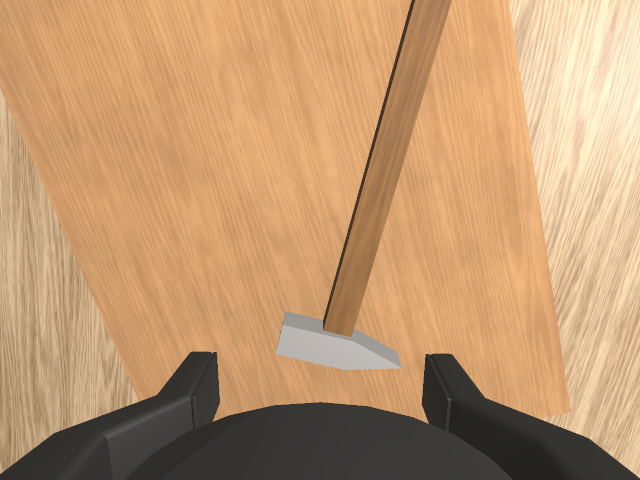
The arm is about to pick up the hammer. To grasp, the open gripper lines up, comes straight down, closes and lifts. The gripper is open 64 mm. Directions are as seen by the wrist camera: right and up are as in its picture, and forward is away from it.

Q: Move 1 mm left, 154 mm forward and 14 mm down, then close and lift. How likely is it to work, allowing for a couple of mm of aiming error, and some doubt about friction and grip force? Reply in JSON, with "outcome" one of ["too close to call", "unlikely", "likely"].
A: {"outcome": "likely"}

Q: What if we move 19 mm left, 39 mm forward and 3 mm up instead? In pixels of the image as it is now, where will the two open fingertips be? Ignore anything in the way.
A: (195, 337) and (352, 338)
